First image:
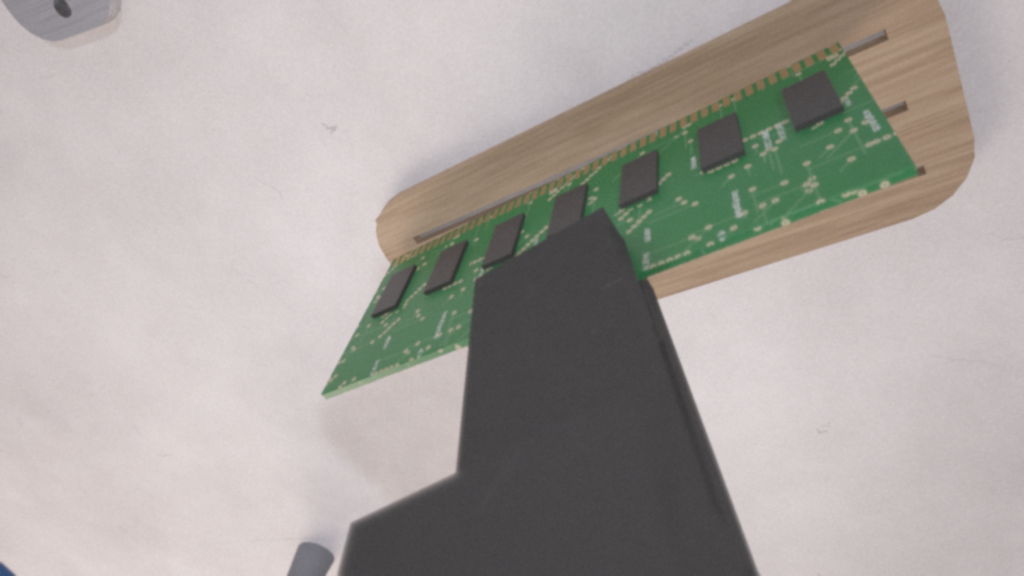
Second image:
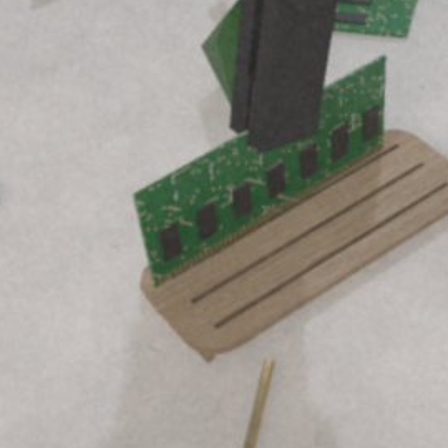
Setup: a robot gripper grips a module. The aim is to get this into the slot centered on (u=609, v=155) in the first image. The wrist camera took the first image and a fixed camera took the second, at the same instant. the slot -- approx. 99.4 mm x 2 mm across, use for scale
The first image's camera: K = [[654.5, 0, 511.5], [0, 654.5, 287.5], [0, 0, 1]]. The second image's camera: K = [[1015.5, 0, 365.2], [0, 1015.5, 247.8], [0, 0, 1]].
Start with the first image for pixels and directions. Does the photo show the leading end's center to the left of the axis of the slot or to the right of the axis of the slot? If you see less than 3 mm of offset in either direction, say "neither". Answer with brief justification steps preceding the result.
Leading end at (578, 172), slot at (609, 155)
Gap along the axis ≈ 1.6 mm
Pushed straight in, it lands at (579, 168)
Its miss has a component of 26.0 px left
Scale that way ≈ 5.04 px/mm
Offset = 26.0 / 5.04 = 5.2 mm
=> left

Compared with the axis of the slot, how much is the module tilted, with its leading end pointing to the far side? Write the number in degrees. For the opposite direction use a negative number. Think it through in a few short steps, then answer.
Leading end at (578, 172)
10 mm back along its center line: (573, 198)
If it were straight, that would be at (572, 196)
The difference has a component of 1.0 px to the far side
At about 4.68 px/mm, that's 1.0 / 4.68 = 0.2 mm
Its back end leans asin(0.2 / 10) = 1° that way, so its leading end points to the near side
=> -1

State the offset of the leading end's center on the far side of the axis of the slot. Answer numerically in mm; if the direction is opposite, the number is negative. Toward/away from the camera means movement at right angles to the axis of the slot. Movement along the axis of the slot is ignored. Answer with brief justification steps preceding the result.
The first image: leading end at (578, 172), slot at (609, 155)
The second image: leading end at (275, 213), slot at (291, 207)
Let g be the gap along the axis, d the offset away from the first image's camera, and s the offset to the right in the first image
s ≈ -5.1 mm
In the first image it looks 4.3 mm out along the axis: 0.43 g + 0.9 d + 0.04 s = 4.3
In the second image it looks -1.4 mm out along the axis: 0.7 g - 0.7 d - 0.08 s = -1.4
Solving: g = 1.6 mm, d = 4.2 mm
=> 4.2

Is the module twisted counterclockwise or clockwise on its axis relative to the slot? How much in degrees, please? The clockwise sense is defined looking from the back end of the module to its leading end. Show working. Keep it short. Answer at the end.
Across its leading end, its midline runs from (403, 257) to (823, 53)
Matched to the slot, that would run from (399, 251) to (826, 63)
So it's rolled about 2° counterclockwise
=> 2° counterclockwise
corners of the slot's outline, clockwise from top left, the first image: (420, 234), (870, 35), (873, 46), (424, 241)
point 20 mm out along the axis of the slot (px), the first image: (599, 206)
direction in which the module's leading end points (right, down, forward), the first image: [0.18, -0.62, 0.77]
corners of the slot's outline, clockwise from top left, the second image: (173, 273), (392, 146), (396, 148), (176, 276)
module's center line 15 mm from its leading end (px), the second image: (272, 182)
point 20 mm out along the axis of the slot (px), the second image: (286, 165)
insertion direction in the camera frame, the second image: [0.02, 0.67, 0.74]
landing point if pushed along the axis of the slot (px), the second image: (275, 216)

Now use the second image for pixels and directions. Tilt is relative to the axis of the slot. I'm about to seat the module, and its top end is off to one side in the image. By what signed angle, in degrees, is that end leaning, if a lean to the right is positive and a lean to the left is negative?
2°
